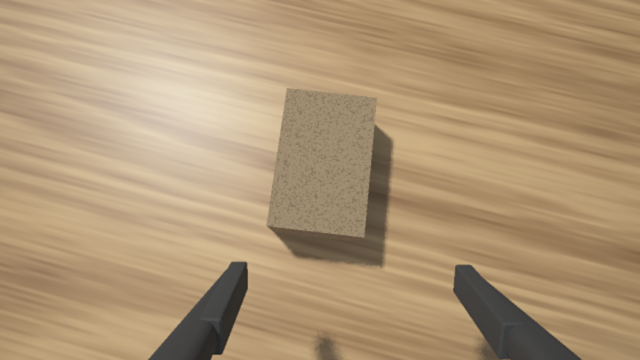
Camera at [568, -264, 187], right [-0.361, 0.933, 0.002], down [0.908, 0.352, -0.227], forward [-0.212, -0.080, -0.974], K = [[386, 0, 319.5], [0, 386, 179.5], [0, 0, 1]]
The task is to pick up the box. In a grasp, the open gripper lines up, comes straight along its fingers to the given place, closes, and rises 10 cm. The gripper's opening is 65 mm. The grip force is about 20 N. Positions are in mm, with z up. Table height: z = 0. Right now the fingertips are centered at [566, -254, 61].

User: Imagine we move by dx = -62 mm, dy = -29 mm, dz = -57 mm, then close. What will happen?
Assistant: It's held firmly, and lifts cleanly.

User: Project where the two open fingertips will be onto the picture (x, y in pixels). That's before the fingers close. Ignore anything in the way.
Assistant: [264, 132] and [394, 134]

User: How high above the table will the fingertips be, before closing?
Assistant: 4 mm

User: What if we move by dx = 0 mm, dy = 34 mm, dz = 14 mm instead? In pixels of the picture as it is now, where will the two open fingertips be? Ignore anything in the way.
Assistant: [351, 321] and [588, 324]

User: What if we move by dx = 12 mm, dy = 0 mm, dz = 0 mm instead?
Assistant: [232, 313] and [442, 316]
